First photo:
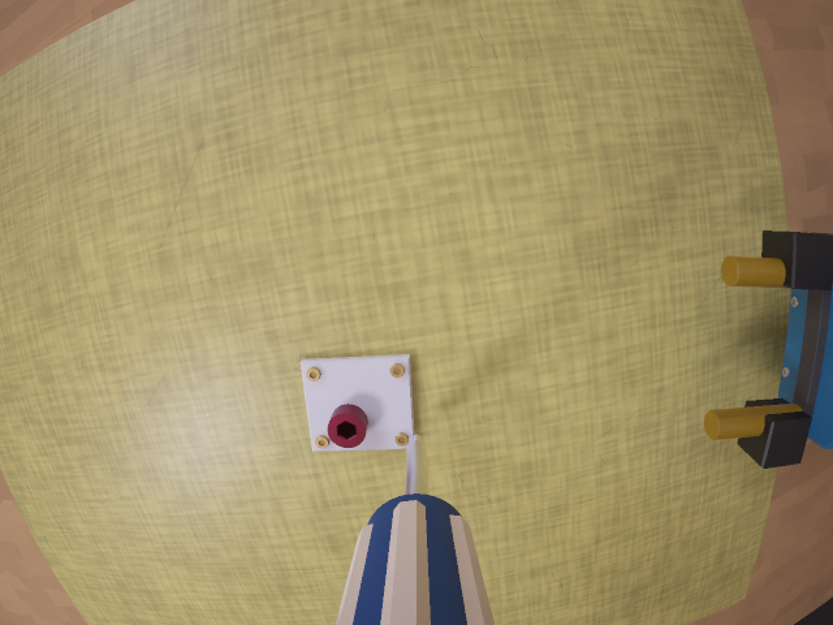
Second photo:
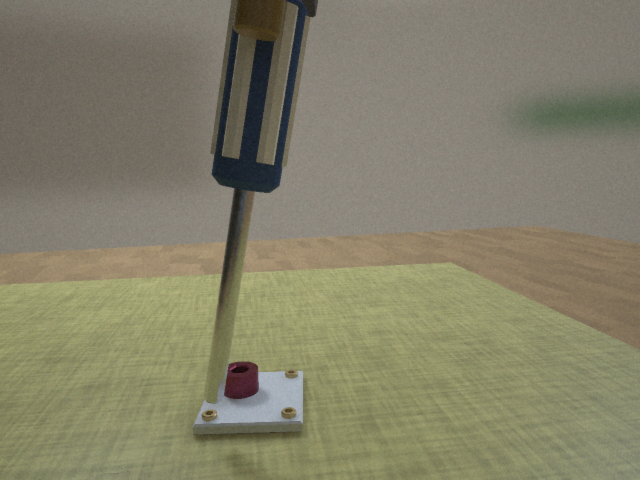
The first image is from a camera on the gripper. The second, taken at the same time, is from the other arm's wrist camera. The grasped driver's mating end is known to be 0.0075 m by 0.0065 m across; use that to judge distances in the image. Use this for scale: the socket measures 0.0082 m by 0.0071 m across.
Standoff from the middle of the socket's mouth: 1 mm
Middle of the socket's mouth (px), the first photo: (346, 430)
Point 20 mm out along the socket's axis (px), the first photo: (340, 453)
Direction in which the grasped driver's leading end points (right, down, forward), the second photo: [-0.17, 0.97, 0.14]
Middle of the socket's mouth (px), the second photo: (239, 368)

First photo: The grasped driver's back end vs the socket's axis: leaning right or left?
Left

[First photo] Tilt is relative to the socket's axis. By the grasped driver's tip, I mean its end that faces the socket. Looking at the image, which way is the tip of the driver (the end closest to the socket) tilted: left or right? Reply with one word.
right

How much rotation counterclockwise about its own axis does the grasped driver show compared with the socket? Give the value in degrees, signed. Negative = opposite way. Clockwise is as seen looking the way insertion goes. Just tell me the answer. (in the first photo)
-3
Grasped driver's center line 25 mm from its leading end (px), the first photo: (416, 461)
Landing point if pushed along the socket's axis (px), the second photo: (213, 401)
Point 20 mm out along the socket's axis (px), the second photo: (238, 326)

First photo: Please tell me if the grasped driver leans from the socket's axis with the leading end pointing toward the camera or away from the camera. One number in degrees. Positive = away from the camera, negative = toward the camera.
+10

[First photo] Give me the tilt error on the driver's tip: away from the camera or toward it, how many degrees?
Away from the camera, 10°
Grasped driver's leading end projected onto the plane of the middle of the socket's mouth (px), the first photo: (416, 441)

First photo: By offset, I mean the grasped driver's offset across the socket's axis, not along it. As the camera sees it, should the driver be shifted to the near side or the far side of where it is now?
the near side

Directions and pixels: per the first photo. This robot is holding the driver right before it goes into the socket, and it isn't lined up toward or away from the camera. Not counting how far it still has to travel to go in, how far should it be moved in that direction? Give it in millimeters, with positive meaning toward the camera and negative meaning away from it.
+1 mm
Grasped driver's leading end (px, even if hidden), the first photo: (416, 442)
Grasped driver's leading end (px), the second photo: (213, 399)
